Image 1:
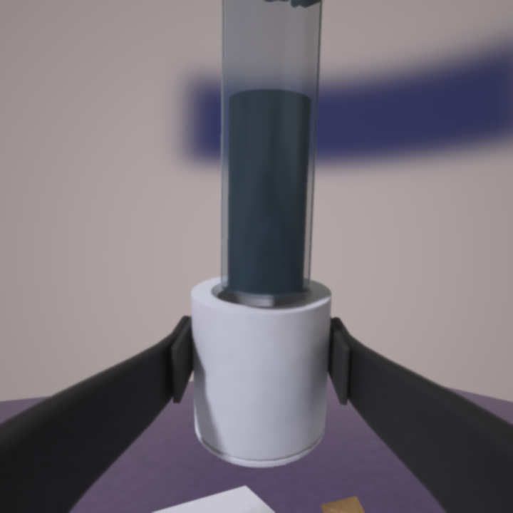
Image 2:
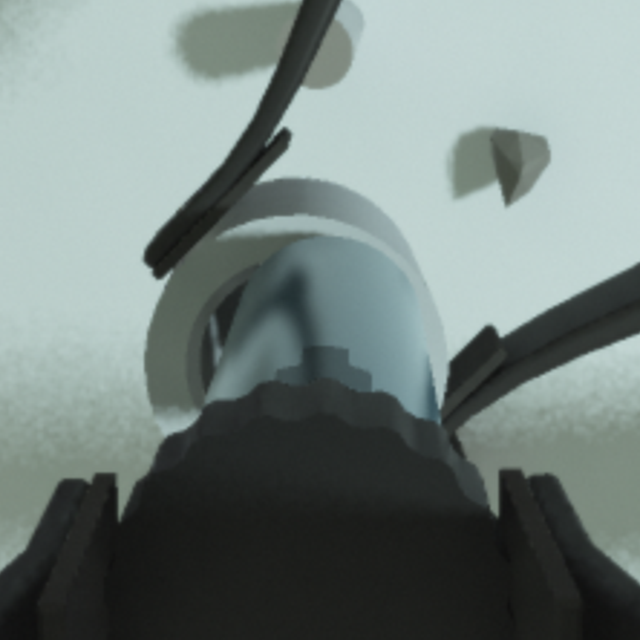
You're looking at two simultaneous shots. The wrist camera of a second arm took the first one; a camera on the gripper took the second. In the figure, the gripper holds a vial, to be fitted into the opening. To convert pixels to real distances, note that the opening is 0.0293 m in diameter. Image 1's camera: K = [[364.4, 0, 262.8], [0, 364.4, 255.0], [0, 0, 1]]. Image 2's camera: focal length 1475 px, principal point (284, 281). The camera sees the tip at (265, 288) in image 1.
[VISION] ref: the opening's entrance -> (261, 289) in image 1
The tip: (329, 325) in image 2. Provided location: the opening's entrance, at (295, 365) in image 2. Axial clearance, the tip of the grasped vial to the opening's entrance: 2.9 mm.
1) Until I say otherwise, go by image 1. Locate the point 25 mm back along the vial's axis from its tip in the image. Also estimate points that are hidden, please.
(267, 206)
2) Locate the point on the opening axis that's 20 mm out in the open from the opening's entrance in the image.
(262, 230)
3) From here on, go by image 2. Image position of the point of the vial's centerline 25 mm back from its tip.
(325, 370)
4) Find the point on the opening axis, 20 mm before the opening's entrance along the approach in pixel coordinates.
(295, 400)
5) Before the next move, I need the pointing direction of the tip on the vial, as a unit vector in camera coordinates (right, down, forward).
[0.05, -0.21, 0.98]
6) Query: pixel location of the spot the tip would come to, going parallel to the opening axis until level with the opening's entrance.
(328, 321)
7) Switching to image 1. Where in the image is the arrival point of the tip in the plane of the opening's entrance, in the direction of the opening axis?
(265, 297)
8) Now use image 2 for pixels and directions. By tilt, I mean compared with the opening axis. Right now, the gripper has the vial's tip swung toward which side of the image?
Right
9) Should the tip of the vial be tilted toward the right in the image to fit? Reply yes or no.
no
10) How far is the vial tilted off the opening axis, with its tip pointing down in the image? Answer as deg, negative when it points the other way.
-1.2
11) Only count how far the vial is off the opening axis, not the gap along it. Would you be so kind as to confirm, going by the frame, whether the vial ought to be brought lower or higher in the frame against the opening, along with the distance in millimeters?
Lower, 6.8 mm
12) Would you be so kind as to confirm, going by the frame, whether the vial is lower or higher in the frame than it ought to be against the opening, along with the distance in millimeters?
Higher, 6.8 mm
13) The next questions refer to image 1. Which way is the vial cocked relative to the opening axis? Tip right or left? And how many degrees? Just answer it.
Left, 0.7 deg
